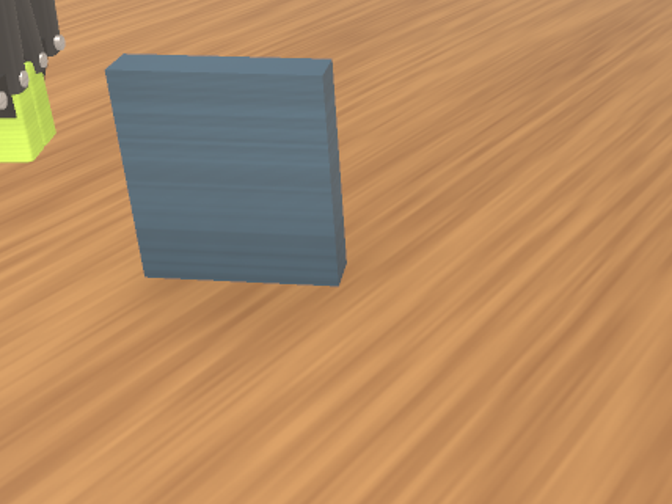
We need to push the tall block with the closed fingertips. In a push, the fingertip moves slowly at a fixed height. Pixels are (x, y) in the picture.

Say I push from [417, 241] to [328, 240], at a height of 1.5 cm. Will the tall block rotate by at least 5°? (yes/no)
no
